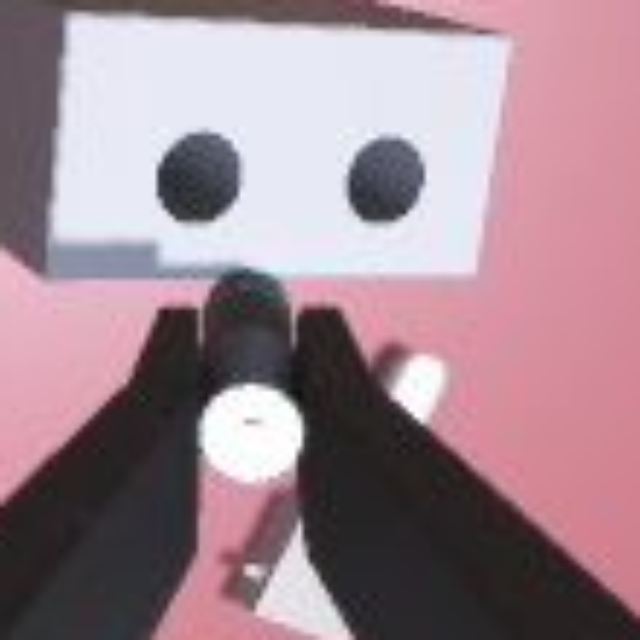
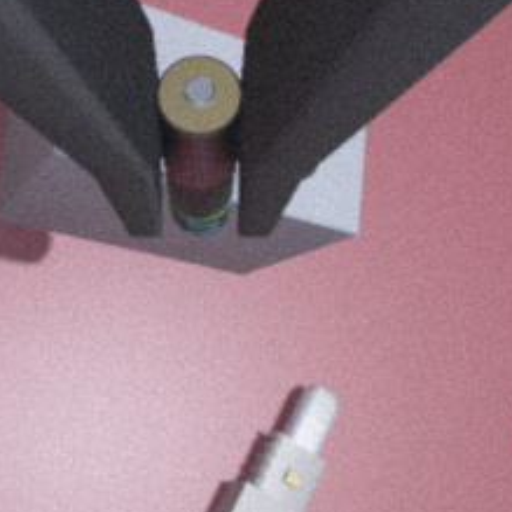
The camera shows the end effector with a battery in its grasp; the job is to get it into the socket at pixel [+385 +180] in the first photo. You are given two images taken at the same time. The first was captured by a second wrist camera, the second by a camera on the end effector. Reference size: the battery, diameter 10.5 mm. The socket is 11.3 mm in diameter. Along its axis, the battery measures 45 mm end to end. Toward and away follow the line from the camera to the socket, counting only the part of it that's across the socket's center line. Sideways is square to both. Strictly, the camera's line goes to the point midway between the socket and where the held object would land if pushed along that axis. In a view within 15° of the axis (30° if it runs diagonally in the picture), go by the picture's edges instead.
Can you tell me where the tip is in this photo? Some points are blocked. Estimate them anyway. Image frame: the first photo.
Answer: (247, 309)
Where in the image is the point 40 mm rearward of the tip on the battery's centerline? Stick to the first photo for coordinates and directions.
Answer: (250, 420)
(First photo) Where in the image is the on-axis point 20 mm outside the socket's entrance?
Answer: (475, 218)
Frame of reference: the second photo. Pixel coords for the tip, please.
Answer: (200, 205)
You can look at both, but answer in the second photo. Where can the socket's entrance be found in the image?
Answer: (294, 151)
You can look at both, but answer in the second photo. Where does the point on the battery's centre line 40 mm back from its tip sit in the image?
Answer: (199, 108)
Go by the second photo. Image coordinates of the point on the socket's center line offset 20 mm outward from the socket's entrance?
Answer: (359, 114)
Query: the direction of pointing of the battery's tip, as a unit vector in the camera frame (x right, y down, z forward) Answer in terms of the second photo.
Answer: [0.00, 0.18, 0.98]
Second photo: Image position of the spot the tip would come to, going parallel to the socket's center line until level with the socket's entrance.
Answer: (195, 208)
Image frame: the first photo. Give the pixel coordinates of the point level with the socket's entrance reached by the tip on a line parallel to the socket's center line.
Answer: (239, 304)
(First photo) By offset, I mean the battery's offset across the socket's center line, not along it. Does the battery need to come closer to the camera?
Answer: No.
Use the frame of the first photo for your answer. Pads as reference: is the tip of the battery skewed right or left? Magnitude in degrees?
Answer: 0°
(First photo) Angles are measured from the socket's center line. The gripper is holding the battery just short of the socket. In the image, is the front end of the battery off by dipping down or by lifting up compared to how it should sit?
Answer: up
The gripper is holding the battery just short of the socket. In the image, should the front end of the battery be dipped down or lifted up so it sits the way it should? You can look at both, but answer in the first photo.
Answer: down
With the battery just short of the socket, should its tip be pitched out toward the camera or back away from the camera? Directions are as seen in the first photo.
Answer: Out toward the camera
